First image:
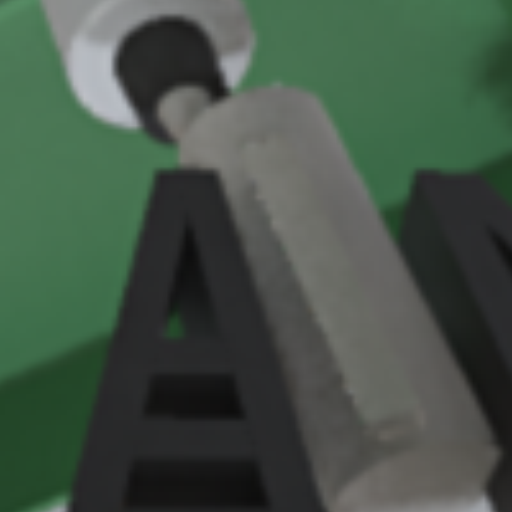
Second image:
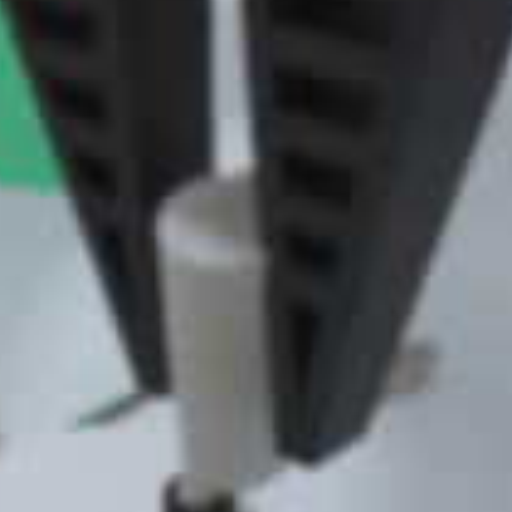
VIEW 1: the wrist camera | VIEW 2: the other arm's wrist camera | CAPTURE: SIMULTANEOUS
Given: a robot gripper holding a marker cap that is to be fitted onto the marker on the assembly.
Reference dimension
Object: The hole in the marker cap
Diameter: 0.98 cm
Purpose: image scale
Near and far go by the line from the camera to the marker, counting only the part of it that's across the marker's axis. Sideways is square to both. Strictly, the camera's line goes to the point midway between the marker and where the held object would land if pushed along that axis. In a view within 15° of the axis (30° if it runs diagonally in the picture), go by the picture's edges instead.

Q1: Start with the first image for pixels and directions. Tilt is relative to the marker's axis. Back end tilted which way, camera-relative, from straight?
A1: Away from the camera.

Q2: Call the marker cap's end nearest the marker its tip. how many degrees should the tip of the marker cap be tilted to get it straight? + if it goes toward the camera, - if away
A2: -12°

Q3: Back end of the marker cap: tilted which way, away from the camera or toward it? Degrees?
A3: Away from the camera, 12°

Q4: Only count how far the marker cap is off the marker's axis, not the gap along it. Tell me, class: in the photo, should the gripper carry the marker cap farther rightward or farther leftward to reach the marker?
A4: It should carry it farther leftward.
